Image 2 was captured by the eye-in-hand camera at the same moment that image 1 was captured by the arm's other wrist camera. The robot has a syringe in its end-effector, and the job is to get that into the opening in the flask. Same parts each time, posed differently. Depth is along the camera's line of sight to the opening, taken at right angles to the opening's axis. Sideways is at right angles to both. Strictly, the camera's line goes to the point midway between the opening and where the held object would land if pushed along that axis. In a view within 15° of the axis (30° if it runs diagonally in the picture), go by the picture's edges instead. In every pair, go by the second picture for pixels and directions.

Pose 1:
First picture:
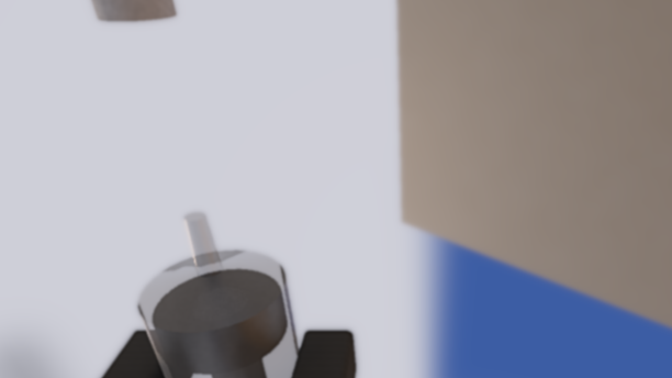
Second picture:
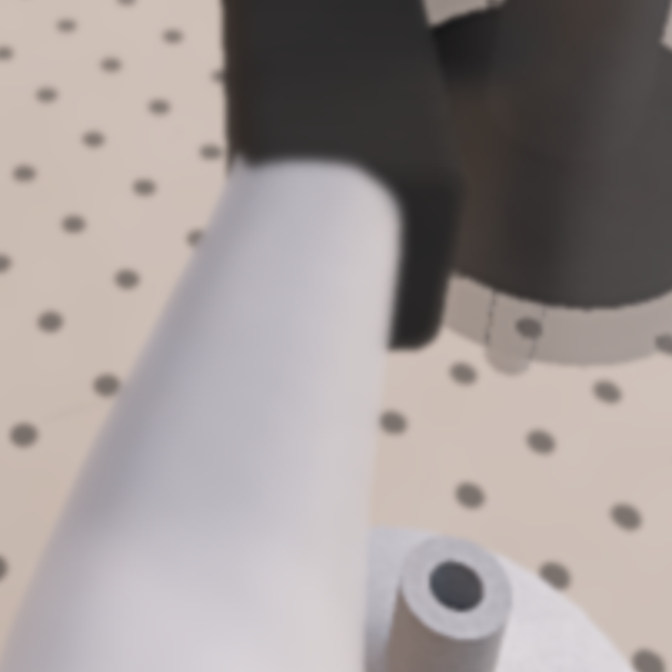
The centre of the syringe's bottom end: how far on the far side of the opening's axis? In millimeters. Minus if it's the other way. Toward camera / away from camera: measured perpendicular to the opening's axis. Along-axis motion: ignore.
0.0
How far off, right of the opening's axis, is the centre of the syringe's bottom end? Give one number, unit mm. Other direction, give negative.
0.0
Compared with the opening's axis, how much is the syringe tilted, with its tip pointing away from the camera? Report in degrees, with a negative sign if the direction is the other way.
0
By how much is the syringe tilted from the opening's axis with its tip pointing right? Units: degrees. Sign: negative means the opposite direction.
0

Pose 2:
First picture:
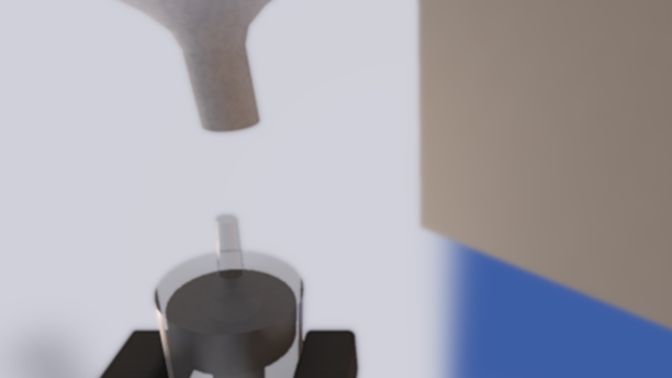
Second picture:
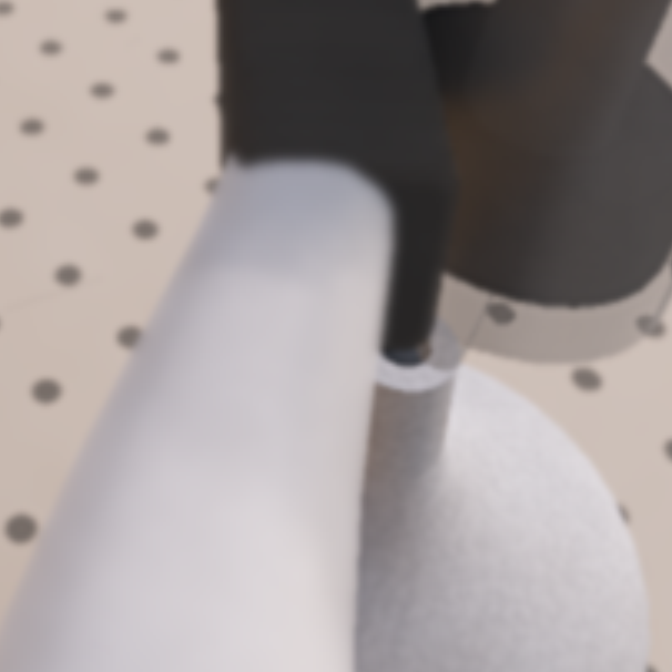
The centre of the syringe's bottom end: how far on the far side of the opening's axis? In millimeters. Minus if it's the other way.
-9.3
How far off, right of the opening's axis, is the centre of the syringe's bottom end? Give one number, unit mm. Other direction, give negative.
2.4
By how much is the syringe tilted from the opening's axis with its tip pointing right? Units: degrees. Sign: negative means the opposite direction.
-9

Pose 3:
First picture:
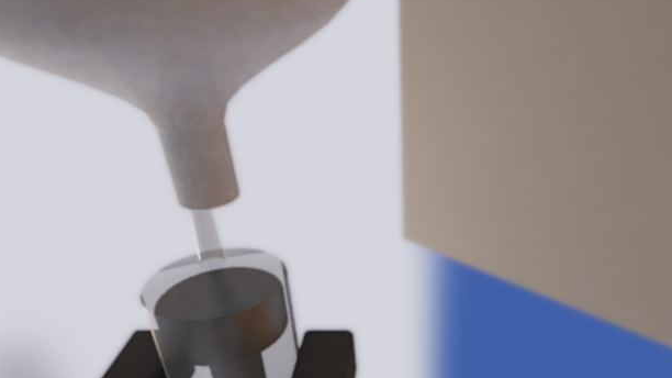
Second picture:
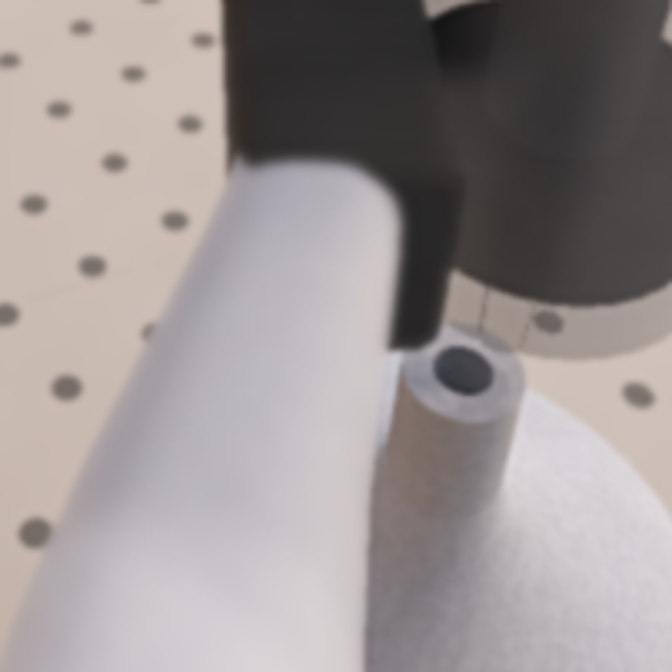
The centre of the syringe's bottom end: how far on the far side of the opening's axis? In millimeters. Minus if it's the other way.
1.9
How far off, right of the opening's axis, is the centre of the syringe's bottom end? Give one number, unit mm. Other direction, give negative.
1.9
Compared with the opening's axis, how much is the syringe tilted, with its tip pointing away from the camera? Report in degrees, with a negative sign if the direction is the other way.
3
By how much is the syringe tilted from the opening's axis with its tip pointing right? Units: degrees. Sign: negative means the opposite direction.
-1
